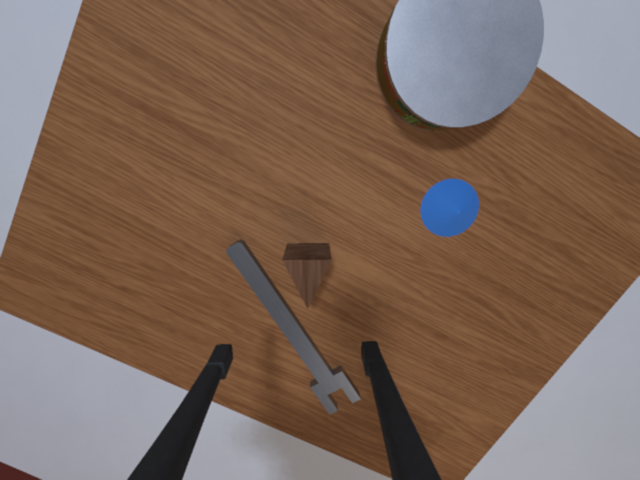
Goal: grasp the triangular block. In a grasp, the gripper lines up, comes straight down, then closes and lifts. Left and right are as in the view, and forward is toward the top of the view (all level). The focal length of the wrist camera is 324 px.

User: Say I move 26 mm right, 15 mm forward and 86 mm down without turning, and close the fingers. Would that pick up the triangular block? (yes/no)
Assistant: no

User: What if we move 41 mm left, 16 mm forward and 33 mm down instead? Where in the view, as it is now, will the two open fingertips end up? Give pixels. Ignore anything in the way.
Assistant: [170, 290] and [278, 288]

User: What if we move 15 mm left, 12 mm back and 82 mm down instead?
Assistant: [241, 298] and [324, 297]

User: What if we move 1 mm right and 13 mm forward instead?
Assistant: [233, 325] and [365, 323]

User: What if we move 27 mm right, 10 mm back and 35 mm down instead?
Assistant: [296, 330] and [399, 328]

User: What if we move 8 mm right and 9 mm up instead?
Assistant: [245, 364] and [381, 361]

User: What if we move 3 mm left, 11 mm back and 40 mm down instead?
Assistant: [246, 327] and [346, 325]

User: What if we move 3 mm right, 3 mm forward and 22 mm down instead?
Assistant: [249, 322] and [362, 319]

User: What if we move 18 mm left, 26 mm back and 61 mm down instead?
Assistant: [231, 331] and [320, 329]
